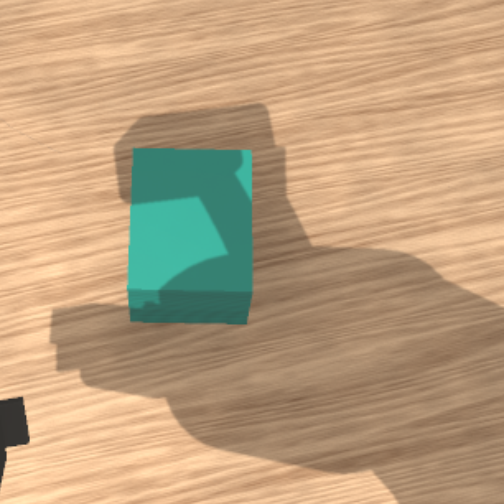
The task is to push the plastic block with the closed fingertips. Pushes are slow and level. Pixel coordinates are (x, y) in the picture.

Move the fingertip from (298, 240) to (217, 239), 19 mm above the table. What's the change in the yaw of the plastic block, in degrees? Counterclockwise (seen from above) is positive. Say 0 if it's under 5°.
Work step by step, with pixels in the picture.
In the picture, it goes mostly left.
The center of mass is at (190, 237).
The push's line passes through the center of mass.
Pushing left, through the center of mass, slides it with almost no turn.
Answer: 0
